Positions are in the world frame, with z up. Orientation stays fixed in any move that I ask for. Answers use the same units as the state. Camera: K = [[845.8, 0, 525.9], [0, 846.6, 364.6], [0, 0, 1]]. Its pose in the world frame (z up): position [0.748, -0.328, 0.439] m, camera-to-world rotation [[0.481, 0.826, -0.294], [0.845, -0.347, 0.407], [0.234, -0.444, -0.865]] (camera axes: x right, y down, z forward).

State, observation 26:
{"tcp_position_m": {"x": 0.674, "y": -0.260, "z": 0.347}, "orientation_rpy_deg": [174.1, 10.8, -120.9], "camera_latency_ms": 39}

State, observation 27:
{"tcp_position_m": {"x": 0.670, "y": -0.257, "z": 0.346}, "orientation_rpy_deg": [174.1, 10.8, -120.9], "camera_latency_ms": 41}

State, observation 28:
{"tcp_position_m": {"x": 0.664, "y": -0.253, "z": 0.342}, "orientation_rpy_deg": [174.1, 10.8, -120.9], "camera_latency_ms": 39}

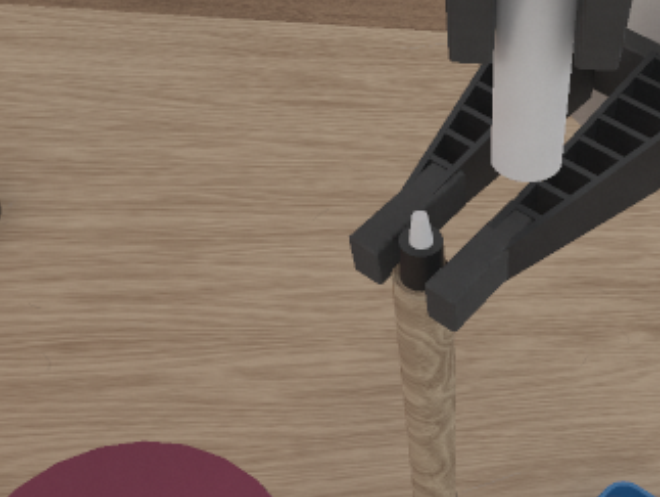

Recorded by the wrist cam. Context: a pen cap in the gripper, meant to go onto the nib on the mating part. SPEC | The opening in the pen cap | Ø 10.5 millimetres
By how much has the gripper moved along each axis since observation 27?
{"x": -0.006, "y": 0.004, "z": -0.004}

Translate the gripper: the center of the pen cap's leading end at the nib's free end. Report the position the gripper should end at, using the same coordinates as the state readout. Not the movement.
{"x": 0.667, "y": -0.276, "z": 0.339}
